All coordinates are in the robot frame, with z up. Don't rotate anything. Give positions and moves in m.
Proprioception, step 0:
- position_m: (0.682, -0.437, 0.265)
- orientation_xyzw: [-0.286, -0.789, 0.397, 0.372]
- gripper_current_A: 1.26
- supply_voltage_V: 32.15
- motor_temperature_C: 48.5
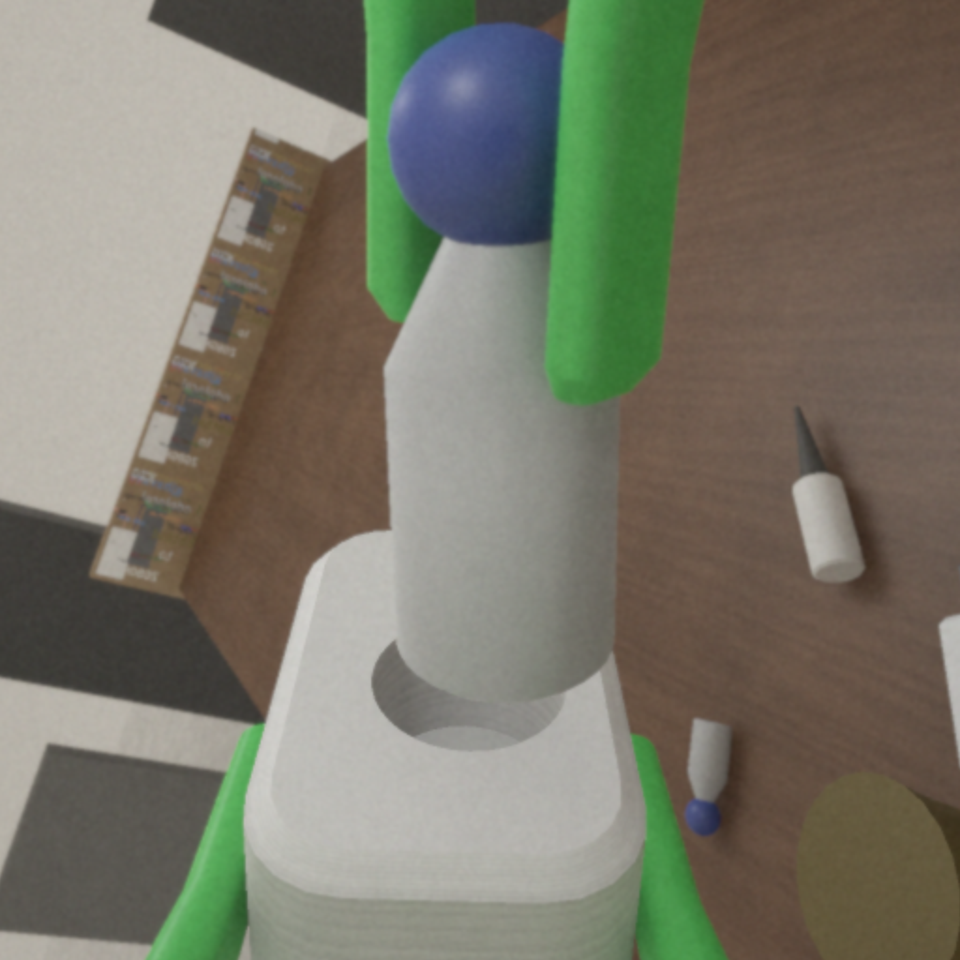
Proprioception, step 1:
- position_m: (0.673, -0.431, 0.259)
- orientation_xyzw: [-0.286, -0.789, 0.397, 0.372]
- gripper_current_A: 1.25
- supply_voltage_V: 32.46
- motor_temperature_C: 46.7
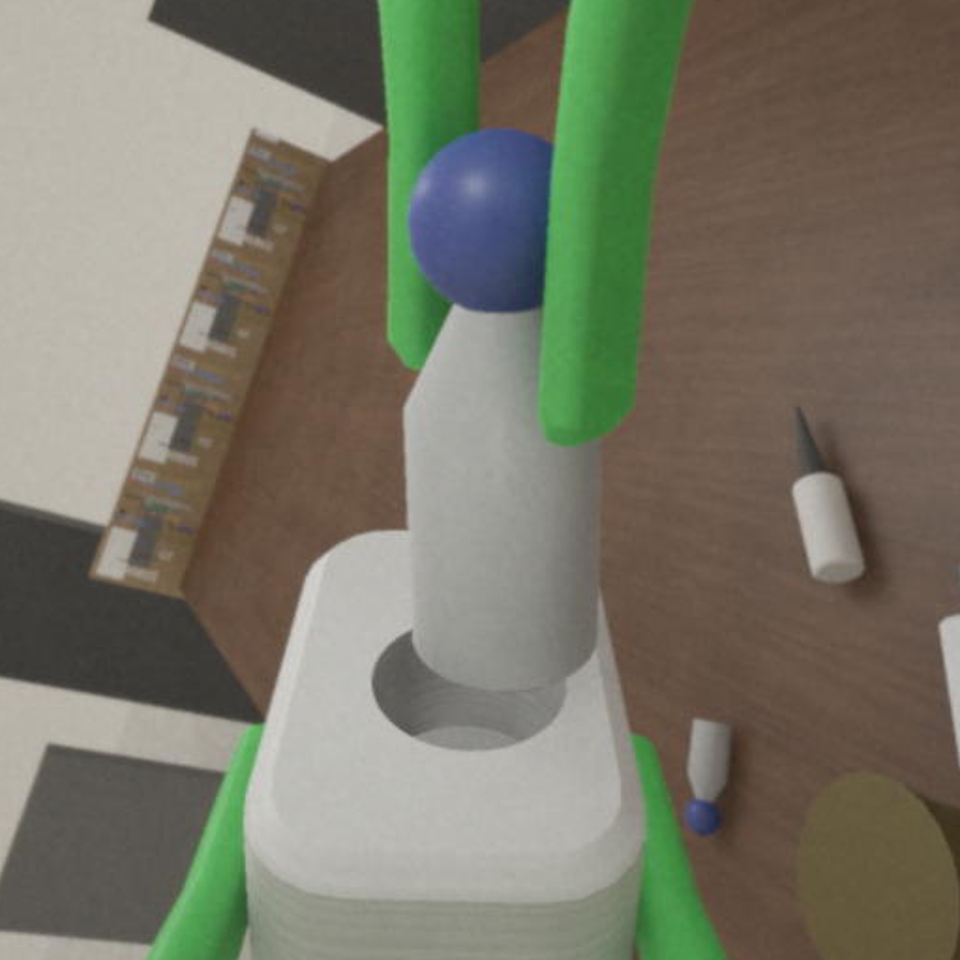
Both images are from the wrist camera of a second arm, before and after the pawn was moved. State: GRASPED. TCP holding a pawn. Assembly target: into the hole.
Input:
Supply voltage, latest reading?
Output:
32.46 V
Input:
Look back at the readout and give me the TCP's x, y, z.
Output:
(0.673, -0.431, 0.259)
